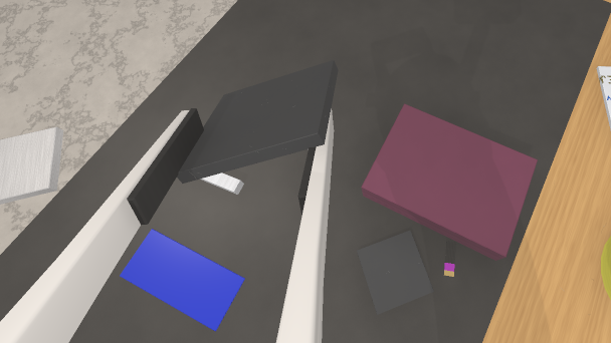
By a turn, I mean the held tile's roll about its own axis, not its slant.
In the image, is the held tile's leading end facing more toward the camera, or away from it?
away
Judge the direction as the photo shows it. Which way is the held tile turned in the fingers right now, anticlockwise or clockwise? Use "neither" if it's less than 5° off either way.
anticlockwise
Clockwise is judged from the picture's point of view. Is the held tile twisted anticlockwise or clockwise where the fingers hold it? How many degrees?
anticlockwise, 18.1°
